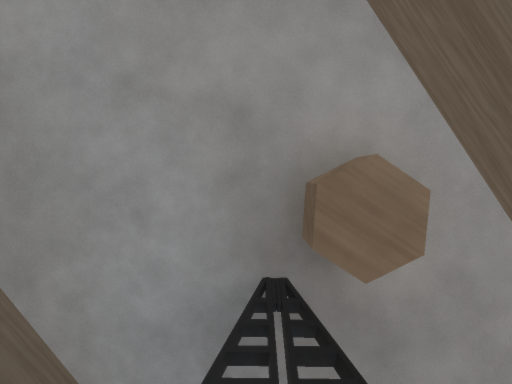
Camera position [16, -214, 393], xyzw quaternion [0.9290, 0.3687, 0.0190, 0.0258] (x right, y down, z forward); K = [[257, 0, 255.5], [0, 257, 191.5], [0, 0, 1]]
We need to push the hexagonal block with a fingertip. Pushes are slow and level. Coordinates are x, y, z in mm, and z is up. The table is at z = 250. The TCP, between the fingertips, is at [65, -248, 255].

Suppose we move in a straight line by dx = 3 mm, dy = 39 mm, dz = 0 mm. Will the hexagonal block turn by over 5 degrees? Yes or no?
No
